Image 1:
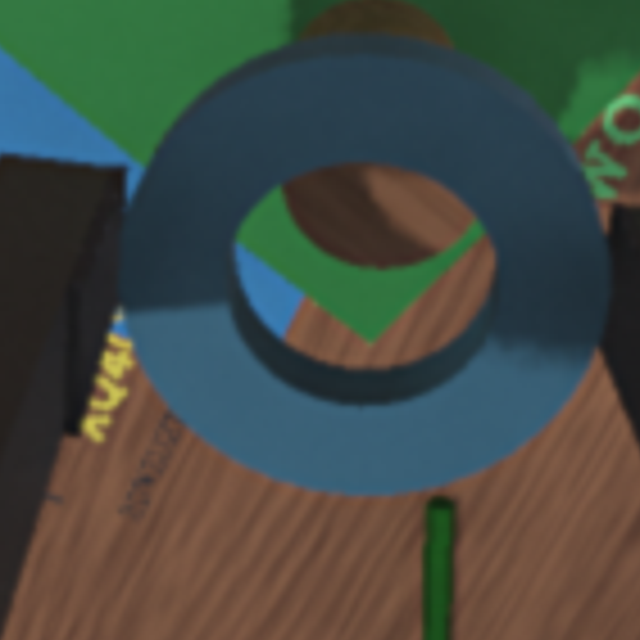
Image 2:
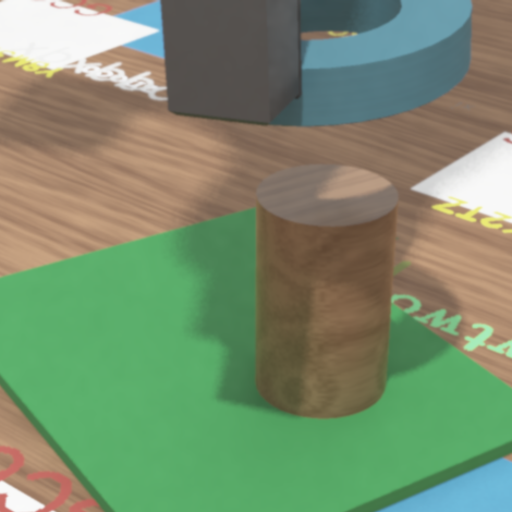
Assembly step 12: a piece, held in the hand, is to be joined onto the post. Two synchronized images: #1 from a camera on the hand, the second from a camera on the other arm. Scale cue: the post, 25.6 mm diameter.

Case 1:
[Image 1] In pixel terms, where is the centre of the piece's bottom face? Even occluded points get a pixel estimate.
[365, 254]

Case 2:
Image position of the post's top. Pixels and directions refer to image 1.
[384, 178]

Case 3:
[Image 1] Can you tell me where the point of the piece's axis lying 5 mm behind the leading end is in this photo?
[363, 272]

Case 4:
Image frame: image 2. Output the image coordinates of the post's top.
[327, 193]

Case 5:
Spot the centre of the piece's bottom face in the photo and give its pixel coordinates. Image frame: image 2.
[319, 62]

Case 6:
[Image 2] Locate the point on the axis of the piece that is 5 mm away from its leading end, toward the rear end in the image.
[317, 34]

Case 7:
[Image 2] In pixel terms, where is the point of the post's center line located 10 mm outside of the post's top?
[329, 142]

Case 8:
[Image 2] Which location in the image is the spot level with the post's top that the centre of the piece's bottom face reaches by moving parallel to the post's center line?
[314, 199]

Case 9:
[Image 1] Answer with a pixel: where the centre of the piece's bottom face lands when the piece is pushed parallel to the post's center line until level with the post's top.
[359, 167]

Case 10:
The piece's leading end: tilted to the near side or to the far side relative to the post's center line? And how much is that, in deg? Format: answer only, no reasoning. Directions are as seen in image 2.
3° to the far side

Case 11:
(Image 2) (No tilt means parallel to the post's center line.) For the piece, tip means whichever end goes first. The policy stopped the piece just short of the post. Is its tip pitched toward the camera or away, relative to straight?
Its tip is pitched away from the camera.

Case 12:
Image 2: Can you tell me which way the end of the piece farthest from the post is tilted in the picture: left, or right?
Left

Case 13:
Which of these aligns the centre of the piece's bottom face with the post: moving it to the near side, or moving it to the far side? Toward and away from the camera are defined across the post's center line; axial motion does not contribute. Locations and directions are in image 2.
Far side

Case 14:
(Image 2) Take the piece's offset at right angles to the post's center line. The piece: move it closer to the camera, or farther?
Farther

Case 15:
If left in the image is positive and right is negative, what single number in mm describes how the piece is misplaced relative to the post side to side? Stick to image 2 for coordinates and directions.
+2.2 mm

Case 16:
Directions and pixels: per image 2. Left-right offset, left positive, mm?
2.2 mm

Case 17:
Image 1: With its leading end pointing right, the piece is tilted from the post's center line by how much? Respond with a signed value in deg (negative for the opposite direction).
3
